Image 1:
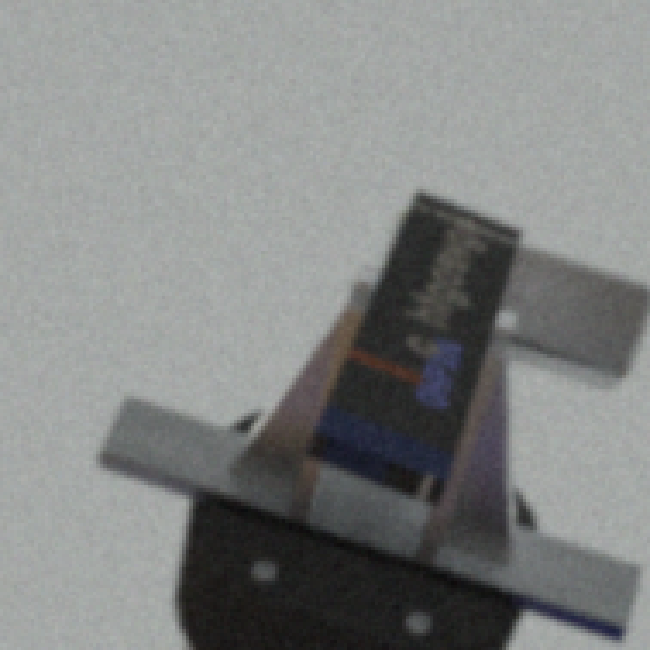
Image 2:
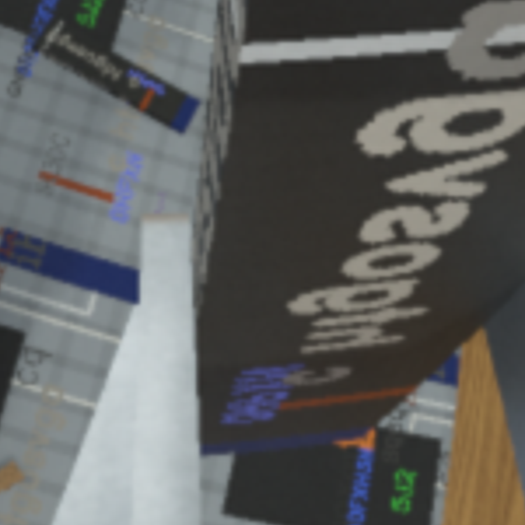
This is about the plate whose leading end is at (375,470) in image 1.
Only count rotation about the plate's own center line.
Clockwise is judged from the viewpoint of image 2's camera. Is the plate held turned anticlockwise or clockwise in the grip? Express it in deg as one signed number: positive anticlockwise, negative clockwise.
4
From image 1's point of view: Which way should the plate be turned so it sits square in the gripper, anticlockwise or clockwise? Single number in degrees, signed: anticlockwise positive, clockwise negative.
4
